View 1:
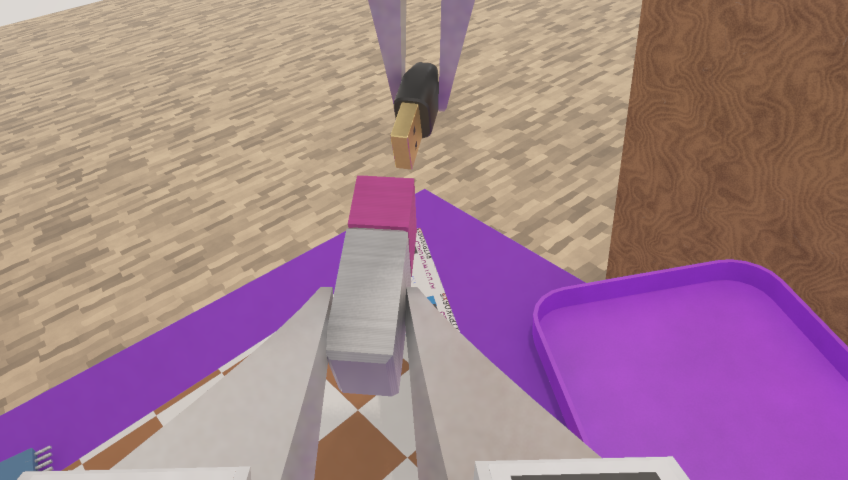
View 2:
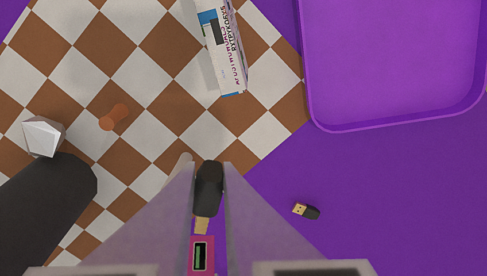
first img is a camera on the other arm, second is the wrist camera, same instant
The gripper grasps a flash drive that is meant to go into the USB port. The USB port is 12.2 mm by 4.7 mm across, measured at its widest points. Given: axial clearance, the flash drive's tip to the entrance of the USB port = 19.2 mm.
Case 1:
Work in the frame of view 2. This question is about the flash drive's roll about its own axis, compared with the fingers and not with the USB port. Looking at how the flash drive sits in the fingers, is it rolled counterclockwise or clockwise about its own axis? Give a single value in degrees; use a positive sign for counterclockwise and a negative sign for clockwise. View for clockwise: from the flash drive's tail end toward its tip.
-3
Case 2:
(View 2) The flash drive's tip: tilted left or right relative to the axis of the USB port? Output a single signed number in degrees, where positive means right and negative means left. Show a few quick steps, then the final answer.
Tip at [201, 220]
20 mm back along its center line: [208, 188]
If it were straight, that would be at [200, 187]
The difference has a component of 7.8 px right
At about 2.88 px/mm, that's 7.8 / 2.88 = 2.7 mm
Its tail end leans asin(2.7 / 20) = 8° that way, so its tip points left
Final answer: -8
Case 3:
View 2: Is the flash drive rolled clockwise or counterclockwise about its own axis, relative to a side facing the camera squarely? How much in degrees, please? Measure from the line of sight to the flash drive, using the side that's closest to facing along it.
counterclockwise, 5 deg
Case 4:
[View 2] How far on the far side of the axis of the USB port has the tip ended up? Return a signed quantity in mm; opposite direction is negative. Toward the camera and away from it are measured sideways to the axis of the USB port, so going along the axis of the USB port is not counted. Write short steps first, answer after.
View 2: tip at [201, 220], USB port at [199, 255]
View 1: tip at [401, 153], USB port at [388, 203]
Let g be the gap along the axis, d the offset away from view 2's camera, and s the offset to the right in view 2
s ≈ 0.8 mm
In view 2 it looks 12.8 mm out along the axis: 0.48 g + 0.88 d = 12.8
In view 1 it looks 12.9 mm out along the axis: 0.8 g - 0.59 d + 0.06 s = 12.9
Solving: g = 19.1 mm, d = 4.1 mm
Final answer: 4.1
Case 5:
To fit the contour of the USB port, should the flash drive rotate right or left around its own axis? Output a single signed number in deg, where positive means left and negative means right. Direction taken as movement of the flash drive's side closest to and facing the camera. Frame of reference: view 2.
-3
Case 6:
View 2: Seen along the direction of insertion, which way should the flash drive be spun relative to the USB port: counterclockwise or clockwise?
It should be spun counterclockwise.
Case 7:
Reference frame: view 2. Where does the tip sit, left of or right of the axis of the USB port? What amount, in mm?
right, 0.8 mm
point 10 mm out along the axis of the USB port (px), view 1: [393, 170]
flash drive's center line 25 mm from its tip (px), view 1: [423, 86]
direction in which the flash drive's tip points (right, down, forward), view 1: [-0.22, 0.81, -0.54]
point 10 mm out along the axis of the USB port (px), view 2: [199, 243]
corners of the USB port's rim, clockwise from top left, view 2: [194, 242], [205, 242], [205, 269], [193, 270]
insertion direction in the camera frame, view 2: [-0.08, 0.74, 0.66]
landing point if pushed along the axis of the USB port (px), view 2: [201, 246]
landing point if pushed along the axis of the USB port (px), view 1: [392, 215]
